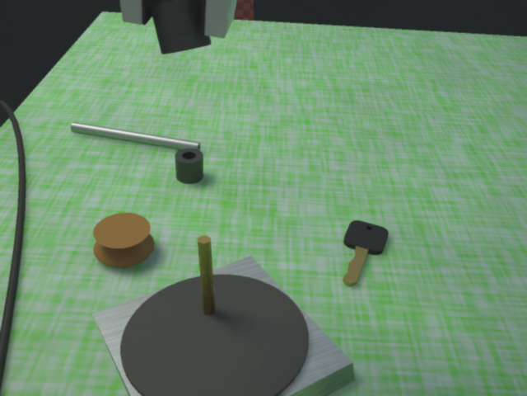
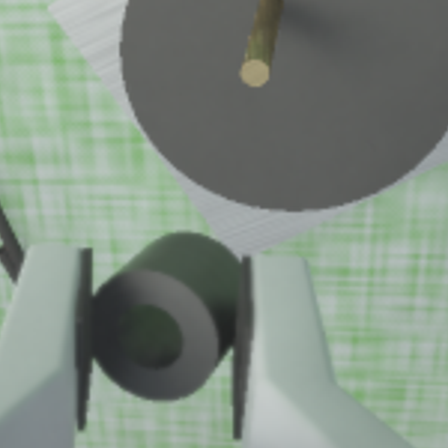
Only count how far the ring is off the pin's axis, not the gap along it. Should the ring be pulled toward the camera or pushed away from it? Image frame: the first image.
pulled
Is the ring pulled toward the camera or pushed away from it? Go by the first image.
pushed
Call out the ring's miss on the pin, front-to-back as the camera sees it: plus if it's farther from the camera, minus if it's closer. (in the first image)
+1.6 mm
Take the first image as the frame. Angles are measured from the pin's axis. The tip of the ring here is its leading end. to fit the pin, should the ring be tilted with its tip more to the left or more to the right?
left
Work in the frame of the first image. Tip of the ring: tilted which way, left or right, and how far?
9° to the right
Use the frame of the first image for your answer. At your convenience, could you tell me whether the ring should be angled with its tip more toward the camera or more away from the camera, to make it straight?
Away
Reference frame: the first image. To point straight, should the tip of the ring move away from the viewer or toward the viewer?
away
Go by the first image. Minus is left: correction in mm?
1.4 mm
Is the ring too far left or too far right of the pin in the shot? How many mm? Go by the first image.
Left, 1.4 mm
